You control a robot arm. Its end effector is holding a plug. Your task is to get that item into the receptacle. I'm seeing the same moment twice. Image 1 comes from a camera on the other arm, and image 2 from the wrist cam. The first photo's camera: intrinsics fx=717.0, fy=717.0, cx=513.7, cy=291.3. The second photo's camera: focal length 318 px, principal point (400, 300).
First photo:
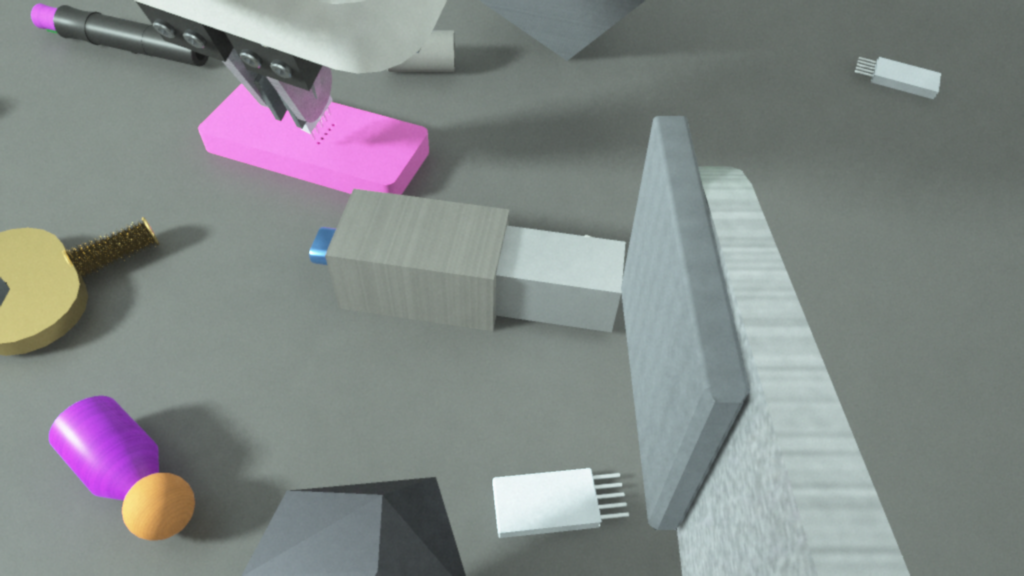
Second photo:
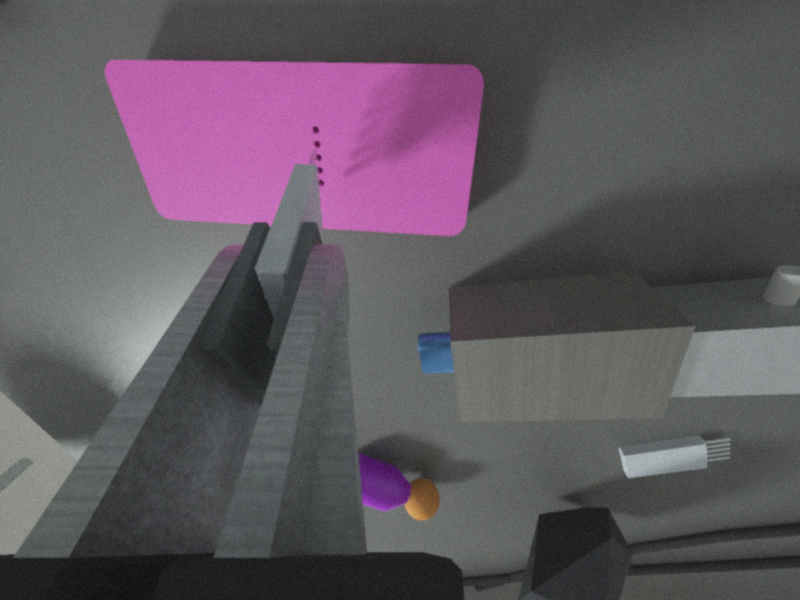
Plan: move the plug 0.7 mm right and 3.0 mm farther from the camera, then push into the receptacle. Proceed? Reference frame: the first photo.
No. Swing the plug's rear end 7.0° right and 20.6° farther from the camera, pivoting on its leading end. Roll it 6.4° counterclockwise, as seen from its rear end. Then make that move, and slide it straight in.
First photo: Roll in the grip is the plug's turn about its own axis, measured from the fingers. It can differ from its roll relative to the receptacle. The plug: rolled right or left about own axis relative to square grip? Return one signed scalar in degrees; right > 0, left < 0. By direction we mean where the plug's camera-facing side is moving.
-6.4
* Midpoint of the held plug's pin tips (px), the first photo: (322, 126)
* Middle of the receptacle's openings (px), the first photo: (326, 133)
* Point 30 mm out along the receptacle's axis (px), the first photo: (309, 57)
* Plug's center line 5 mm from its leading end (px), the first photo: (318, 118)
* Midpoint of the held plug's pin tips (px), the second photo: (317, 177)
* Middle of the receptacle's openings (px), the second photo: (318, 157)
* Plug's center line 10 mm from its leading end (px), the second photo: (308, 208)
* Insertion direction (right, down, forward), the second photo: [0.11, -0.52, 0.85]
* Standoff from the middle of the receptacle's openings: 5.7 mm
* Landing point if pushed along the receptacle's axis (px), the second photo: (325, 172)
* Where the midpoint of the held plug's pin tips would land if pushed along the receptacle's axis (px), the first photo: (325, 139)
